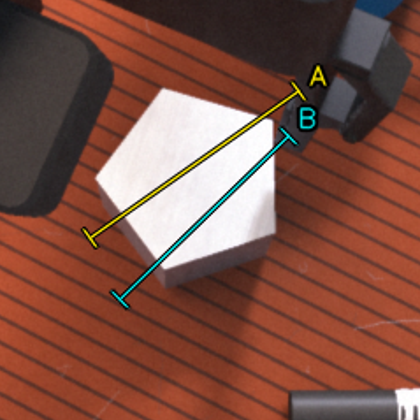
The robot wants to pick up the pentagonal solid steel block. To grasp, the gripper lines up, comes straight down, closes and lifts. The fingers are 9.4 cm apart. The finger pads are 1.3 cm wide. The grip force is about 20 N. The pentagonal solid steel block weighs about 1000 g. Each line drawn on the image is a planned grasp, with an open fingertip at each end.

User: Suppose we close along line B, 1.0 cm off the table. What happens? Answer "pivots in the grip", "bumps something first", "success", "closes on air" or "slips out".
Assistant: success
